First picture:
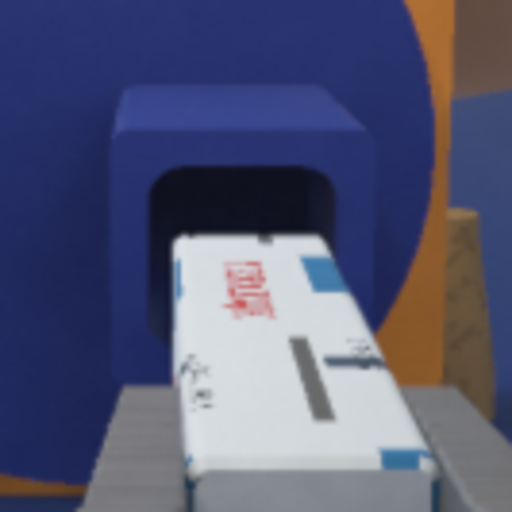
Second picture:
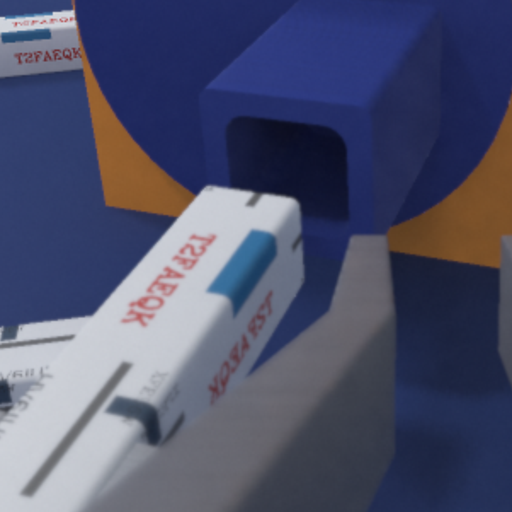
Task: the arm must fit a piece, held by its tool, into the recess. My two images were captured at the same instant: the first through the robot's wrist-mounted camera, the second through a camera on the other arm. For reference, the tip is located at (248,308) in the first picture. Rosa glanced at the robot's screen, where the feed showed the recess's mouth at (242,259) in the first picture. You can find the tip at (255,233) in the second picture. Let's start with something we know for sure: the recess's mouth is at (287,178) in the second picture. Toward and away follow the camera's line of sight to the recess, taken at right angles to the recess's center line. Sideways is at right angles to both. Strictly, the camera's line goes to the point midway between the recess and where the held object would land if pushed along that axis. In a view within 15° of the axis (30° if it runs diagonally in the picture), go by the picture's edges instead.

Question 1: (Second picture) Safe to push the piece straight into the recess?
Yes. It's lined up and straight, so push it straight in.
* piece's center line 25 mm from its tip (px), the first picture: (262,367)
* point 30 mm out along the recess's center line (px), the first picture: (256,316)
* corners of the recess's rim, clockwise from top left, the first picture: (147,166), (338,166), (334,351), (147,351)
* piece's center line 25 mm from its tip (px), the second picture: (194,318)
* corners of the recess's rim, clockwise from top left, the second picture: (223,113), (346,128), (350,241), (233,223)
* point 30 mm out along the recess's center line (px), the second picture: (221,264)
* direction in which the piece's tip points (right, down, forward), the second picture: [0.30, -0.44, 0.84]
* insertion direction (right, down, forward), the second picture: [0.30, -0.44, 0.85]
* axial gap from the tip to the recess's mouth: 16.1 mm
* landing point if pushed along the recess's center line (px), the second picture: (288,189)
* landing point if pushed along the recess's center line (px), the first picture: (241,279)
